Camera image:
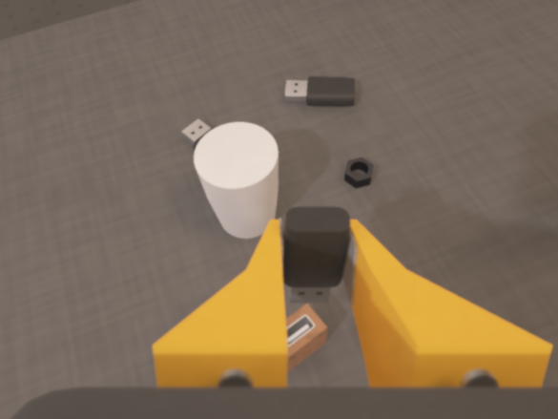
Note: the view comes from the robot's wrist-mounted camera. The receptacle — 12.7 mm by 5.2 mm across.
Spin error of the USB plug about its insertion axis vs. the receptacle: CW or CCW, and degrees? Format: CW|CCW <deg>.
CW 35.8
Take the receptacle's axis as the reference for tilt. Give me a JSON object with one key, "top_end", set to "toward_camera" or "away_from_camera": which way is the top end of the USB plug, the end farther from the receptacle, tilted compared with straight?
{"top_end": "away_from_camera"}
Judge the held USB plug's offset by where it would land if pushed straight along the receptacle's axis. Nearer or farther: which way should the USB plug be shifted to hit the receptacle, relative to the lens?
Farther
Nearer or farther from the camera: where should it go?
farther
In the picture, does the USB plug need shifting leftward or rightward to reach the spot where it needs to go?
It needs shifting leftward.
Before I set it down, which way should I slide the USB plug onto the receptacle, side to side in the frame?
Left
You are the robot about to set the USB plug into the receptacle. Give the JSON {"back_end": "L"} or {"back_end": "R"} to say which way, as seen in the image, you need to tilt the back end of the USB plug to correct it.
{"back_end": "L"}
